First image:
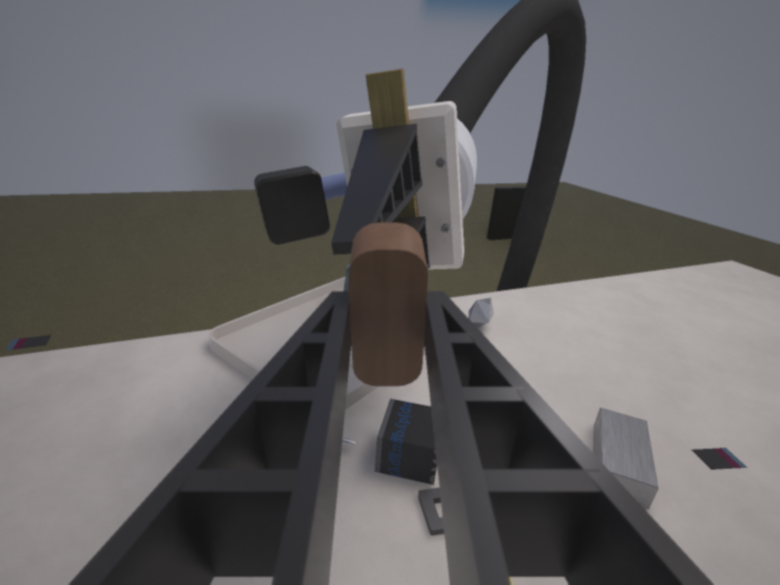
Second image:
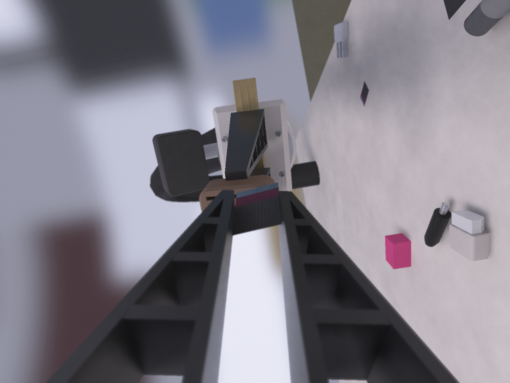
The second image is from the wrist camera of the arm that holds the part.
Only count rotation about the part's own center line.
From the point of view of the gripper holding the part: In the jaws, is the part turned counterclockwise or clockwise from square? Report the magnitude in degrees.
counterclockwise, 18°
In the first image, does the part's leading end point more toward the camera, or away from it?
toward
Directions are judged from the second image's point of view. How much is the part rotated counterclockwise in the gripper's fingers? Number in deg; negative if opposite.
+18
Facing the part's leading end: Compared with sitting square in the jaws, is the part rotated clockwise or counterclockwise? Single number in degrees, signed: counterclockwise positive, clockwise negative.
-18
